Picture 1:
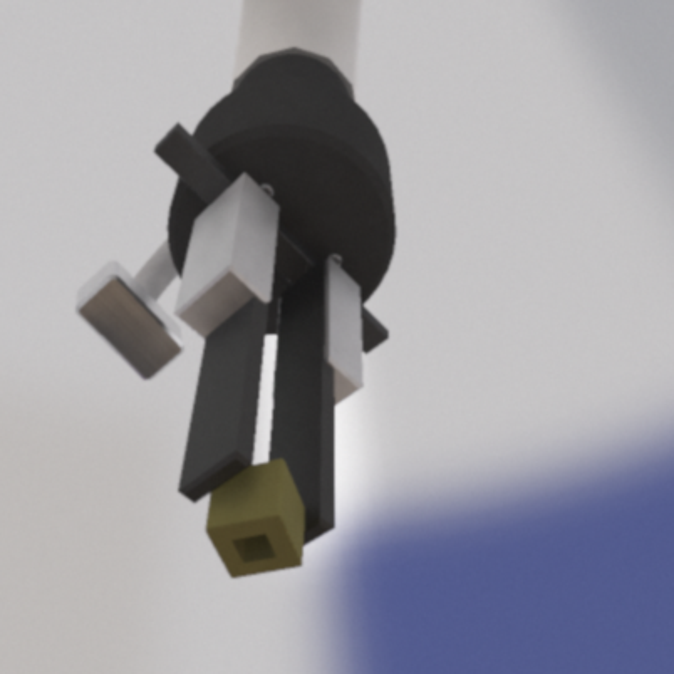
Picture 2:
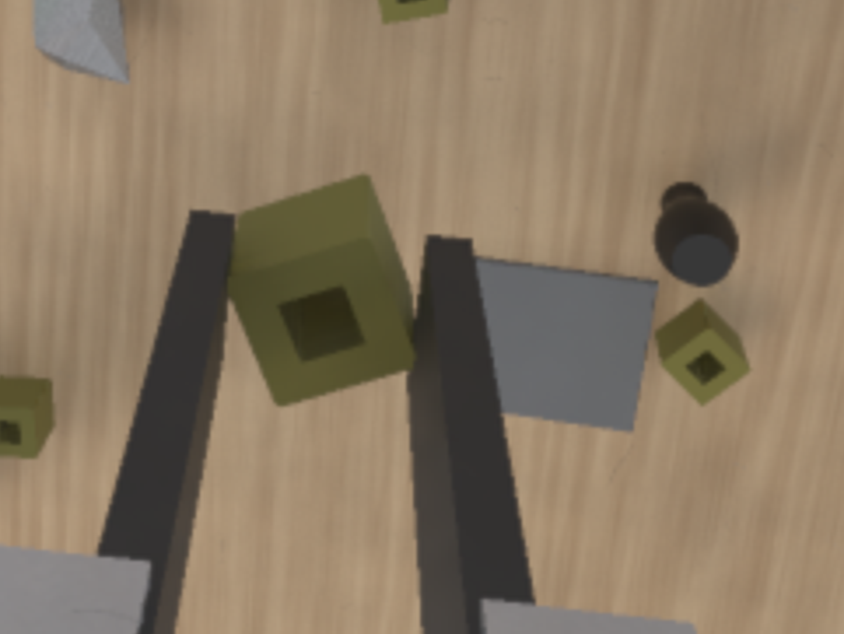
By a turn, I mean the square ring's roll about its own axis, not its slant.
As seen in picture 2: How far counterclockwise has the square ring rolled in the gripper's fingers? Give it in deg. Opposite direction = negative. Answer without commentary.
25

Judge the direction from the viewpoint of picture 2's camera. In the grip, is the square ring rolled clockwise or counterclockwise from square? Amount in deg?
counterclockwise, 25°

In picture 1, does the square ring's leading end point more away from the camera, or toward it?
toward
